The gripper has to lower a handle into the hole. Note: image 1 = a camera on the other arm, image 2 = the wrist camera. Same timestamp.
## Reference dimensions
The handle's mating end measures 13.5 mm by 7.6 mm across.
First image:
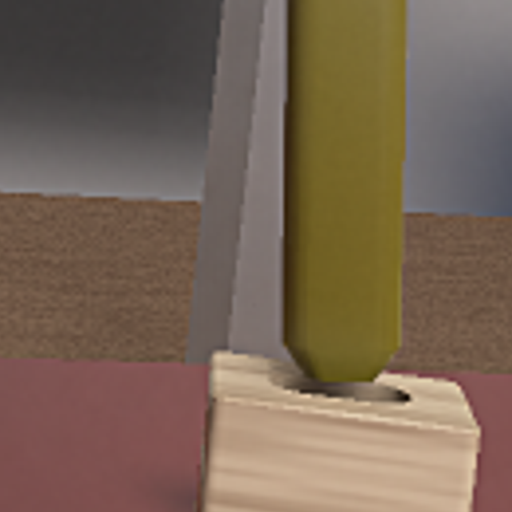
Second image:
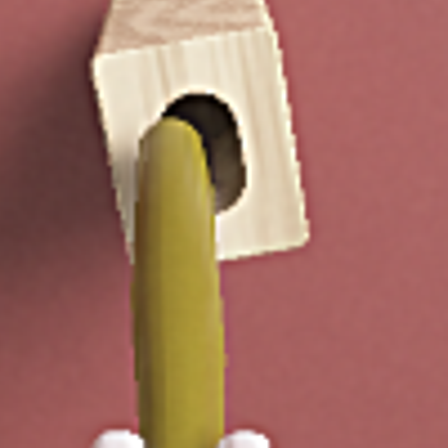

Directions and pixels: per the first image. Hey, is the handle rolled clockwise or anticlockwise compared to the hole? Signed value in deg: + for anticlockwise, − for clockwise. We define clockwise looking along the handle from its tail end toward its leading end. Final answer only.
3
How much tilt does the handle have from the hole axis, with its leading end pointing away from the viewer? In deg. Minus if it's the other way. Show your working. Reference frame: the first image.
If it were straight, the handle would be seen about 77° from end-on
It's seen about 77° from end-on
Its tail end leans 77 - 77 = 0°
Answer: 0
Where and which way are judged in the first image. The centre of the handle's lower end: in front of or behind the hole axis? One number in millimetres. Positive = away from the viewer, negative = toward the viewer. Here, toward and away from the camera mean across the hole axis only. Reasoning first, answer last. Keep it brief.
The first image: leading end at (340, 377), hole at (339, 388)
The second image: leading end at (175, 158), hole at (202, 155)
Let g be the gap along the axis, d the offset away from the first image's camera, and s the offset to the right in the first image
s ≈ 0.0 mm
In the first image it looks 1.3 mm out along the axis: 0.97 g + 0.23 d = 1.3
In the second image it looks -3.3 mm across the axis (right is positive): -1.0 d - 0.03 s = -3.3
Solving: g = 0.6 mm, d = 3.3 mm
Answer: 3.3
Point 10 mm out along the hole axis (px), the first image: (349, 302)
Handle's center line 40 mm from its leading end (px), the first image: (346, 32)
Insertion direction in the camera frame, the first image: [-0.08, 0.99, 0.11]
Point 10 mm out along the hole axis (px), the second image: (203, 178)
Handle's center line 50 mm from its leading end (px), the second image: (178, 362)
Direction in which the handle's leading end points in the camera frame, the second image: [-0.04, -0.41, 0.91]
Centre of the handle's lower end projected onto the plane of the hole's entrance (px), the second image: (175, 157)
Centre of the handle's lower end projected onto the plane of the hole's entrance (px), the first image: (339, 381)
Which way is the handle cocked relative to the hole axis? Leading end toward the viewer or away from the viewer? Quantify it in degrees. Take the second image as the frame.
Toward, 5°
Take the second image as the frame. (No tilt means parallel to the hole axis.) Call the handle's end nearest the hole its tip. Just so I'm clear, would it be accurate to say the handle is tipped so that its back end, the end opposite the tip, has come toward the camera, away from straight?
No
